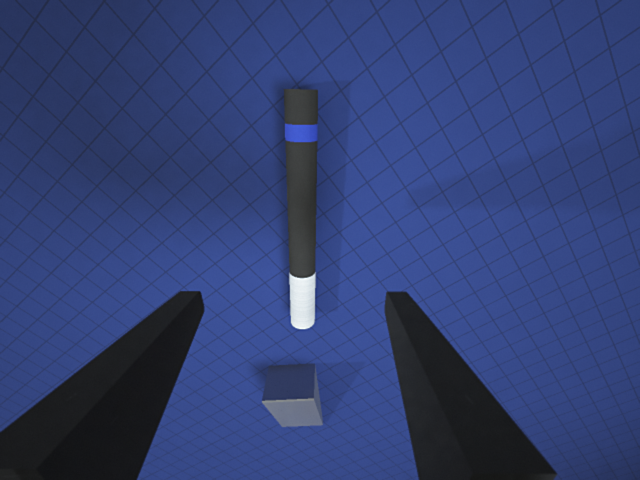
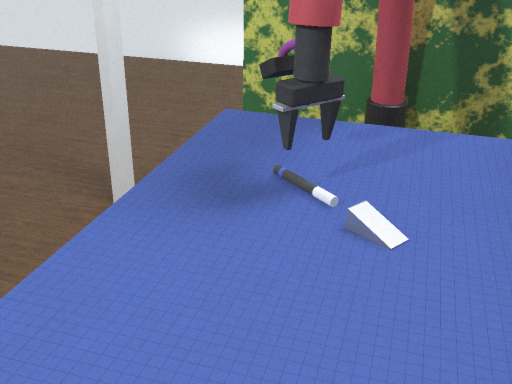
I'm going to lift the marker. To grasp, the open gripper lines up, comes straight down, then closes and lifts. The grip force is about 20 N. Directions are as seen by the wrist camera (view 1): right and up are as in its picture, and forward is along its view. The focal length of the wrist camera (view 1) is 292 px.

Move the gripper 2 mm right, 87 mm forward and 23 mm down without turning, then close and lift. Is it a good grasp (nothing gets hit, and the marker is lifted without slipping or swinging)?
Yes.

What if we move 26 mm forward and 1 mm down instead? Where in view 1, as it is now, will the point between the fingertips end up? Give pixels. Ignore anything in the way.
[298, 290]

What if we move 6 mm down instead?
[293, 315]

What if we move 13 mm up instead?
[293, 266]
